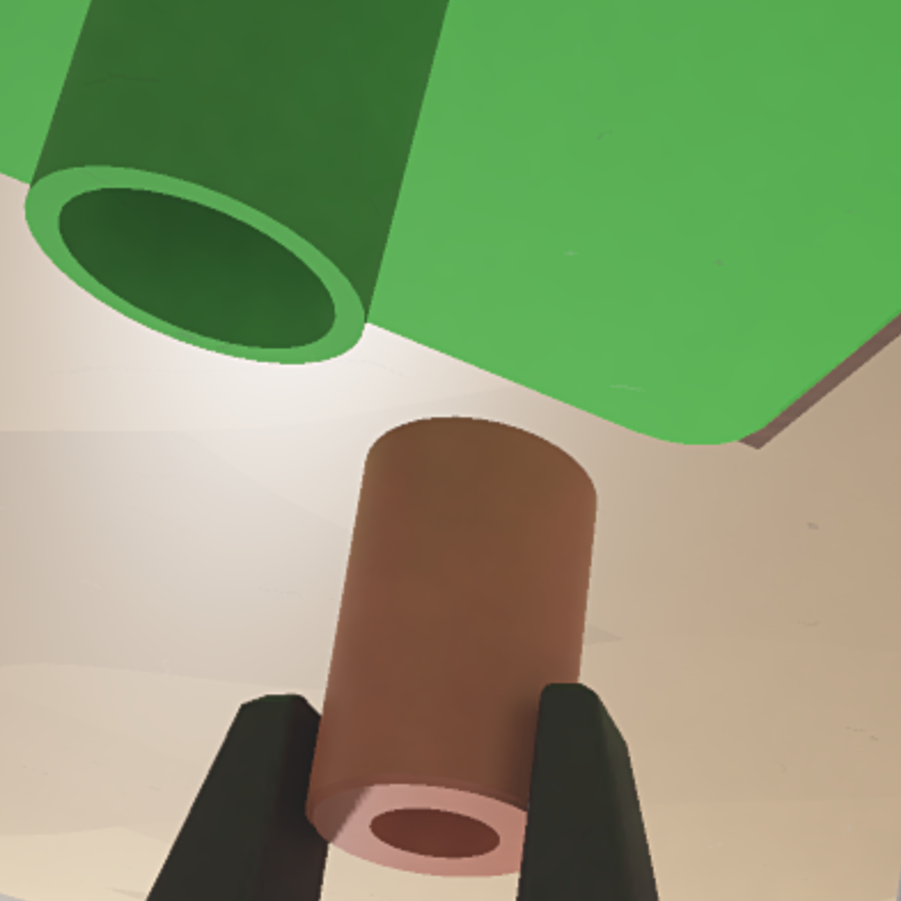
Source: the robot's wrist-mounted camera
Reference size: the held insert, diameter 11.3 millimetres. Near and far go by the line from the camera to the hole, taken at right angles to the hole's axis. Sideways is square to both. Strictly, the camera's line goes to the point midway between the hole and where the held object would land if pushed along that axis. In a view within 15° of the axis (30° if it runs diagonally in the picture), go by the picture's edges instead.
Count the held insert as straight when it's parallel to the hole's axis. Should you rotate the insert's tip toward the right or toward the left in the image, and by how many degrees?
Toward the right, 3°
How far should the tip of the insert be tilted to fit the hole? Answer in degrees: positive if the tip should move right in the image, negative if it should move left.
+3°
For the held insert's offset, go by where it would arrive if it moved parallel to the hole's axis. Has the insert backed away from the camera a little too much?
Yes
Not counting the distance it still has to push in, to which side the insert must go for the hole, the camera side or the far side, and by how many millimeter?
To the camera side, 3 mm.
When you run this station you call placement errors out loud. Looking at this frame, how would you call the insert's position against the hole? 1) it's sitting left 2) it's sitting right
2
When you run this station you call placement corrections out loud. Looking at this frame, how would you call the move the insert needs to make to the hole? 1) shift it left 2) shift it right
1
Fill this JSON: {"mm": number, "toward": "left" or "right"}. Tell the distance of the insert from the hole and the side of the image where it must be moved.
{"mm": 14, "toward": "left"}
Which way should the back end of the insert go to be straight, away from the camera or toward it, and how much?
Away from the camera, 10 degrees.
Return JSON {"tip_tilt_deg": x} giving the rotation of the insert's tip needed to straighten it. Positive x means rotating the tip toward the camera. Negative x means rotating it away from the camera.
{"tip_tilt_deg": 10}
